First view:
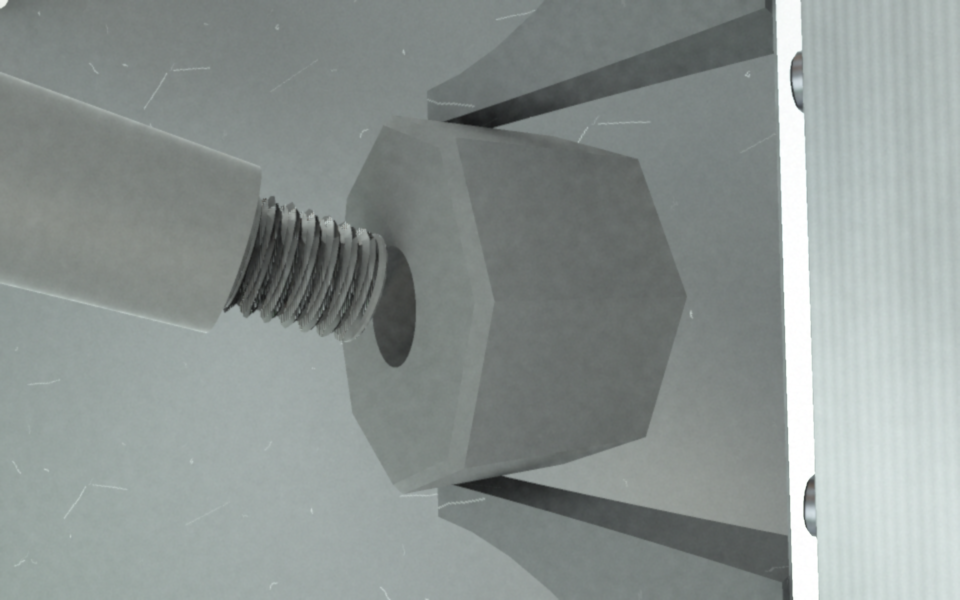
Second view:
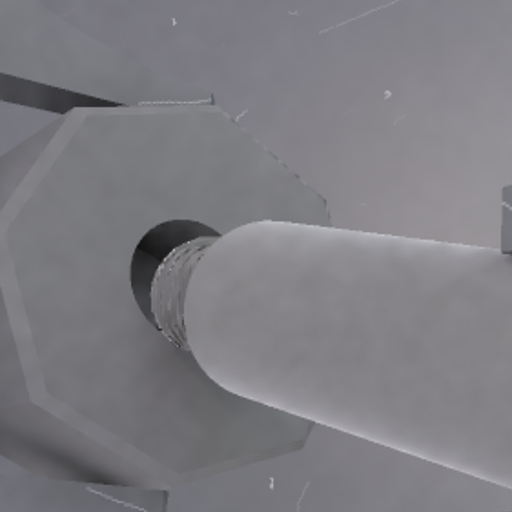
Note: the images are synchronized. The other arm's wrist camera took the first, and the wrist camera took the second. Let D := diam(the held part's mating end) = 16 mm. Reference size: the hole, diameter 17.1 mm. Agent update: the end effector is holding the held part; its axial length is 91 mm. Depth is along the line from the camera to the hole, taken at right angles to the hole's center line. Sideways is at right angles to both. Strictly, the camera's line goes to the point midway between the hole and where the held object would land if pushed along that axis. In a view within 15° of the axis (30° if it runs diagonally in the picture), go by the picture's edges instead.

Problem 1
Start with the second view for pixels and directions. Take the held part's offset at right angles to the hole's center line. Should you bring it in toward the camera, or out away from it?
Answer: Out away from it

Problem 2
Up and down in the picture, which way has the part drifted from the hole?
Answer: Down

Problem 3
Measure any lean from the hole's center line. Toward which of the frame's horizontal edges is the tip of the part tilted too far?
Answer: Toward the top edge

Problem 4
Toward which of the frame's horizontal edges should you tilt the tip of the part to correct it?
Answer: Toward the bottom edge

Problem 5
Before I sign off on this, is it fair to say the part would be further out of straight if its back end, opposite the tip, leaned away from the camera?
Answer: No

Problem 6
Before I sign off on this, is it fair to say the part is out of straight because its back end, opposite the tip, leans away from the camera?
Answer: No
